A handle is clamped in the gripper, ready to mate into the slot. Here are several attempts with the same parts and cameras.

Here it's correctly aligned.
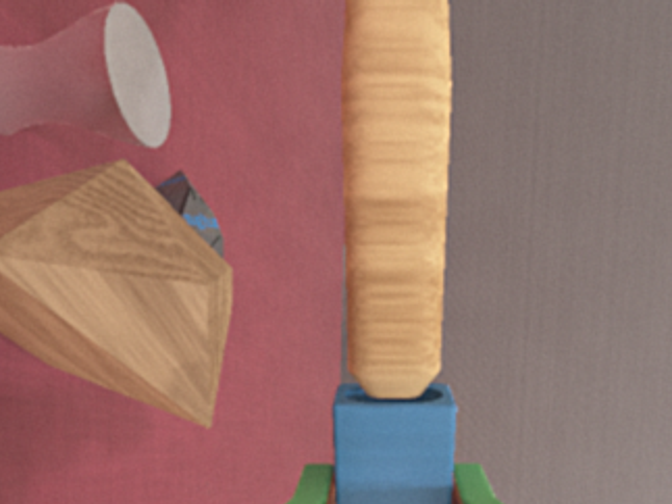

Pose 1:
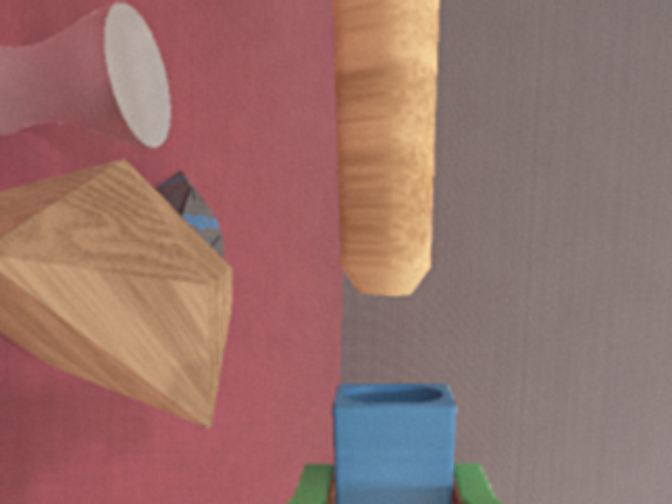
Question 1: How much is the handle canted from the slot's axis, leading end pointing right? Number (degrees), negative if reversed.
0

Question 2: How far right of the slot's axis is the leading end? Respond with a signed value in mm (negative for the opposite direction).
-2

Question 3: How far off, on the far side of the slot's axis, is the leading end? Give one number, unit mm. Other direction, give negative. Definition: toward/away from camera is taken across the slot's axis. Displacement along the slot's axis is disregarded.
3

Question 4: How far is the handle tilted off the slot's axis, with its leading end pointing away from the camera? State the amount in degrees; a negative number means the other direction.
0
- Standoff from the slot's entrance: 16 mm

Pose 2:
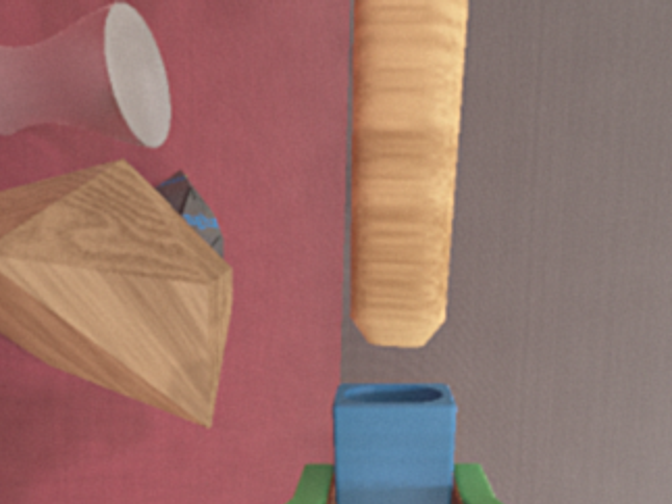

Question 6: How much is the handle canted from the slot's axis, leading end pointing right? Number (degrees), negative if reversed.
-2

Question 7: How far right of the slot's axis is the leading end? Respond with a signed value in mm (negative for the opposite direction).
0

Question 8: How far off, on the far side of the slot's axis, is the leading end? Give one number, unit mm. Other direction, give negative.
0

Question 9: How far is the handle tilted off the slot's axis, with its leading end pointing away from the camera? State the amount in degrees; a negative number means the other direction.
-1
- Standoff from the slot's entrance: 8 mm

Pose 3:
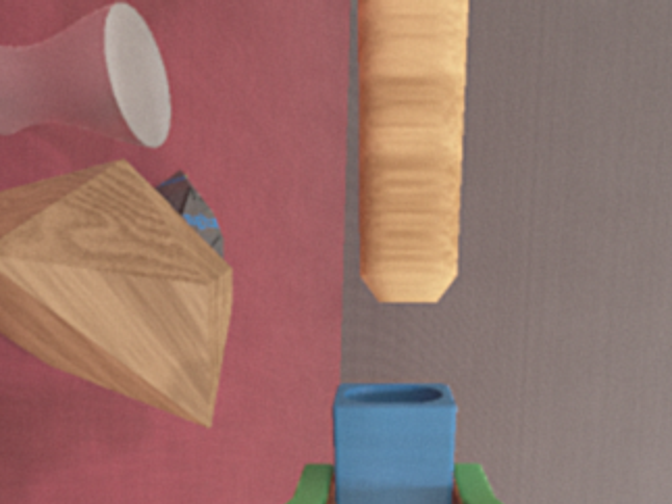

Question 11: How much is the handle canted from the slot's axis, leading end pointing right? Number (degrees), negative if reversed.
0

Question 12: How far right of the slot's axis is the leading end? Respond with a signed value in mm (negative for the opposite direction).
2

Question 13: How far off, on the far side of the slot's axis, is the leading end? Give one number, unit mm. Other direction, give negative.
1

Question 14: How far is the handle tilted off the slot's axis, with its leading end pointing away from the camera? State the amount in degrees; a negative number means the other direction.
-6
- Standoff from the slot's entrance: 15 mm

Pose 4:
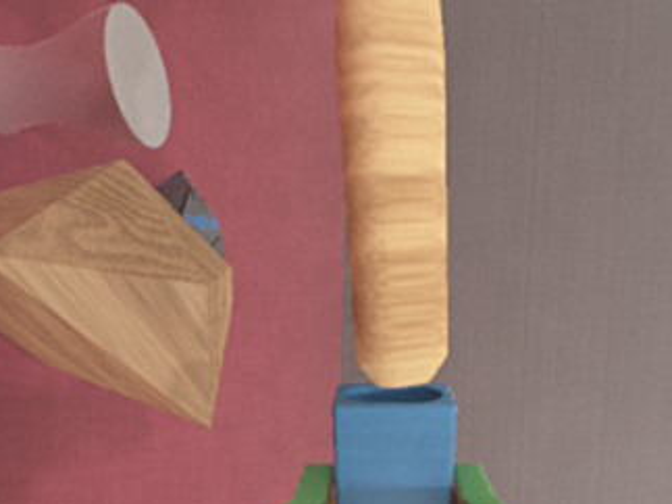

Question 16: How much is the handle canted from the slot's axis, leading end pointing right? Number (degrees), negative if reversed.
3

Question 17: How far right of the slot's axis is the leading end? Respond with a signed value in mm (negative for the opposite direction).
2

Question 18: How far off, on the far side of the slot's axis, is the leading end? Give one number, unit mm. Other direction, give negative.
-3

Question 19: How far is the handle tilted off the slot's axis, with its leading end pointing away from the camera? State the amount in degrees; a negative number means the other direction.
-3
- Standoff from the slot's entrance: 3 mm

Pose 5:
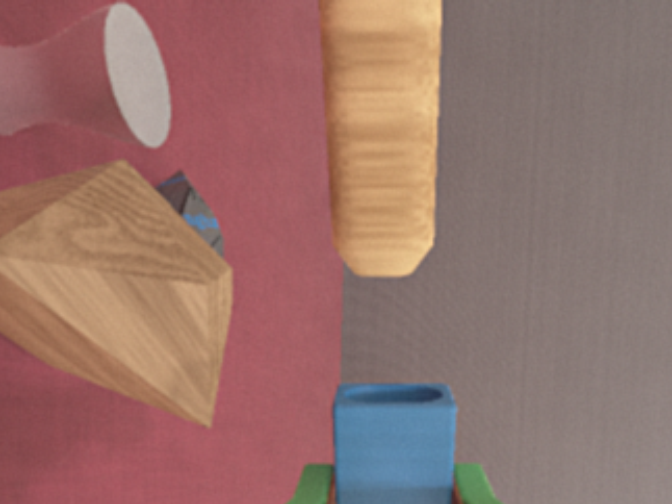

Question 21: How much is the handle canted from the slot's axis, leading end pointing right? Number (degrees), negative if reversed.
1

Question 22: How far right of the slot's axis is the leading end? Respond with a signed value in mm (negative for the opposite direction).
-2

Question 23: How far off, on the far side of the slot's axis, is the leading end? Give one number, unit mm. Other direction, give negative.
0

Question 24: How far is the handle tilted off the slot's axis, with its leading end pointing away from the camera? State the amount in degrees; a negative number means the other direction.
11
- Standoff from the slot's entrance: 20 mm
